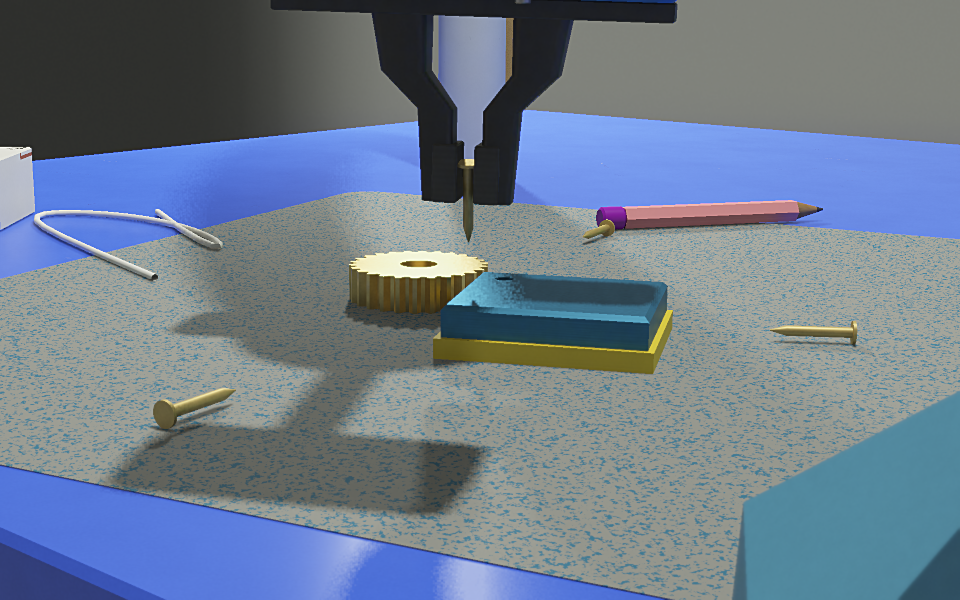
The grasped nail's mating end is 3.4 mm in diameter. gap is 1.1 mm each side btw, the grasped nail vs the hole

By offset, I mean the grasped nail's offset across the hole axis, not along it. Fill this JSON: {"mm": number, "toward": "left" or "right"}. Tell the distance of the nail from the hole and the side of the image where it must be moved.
{"mm": 12, "toward": "right"}
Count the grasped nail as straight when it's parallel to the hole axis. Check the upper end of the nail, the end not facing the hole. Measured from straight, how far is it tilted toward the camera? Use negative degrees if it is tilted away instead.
9.1°
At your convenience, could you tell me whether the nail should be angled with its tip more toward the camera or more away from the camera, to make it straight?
Toward
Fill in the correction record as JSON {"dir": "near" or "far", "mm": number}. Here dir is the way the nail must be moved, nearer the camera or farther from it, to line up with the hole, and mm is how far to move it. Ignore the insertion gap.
{"dir": "far", "mm": 6}
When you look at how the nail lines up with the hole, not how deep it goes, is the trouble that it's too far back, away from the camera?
No
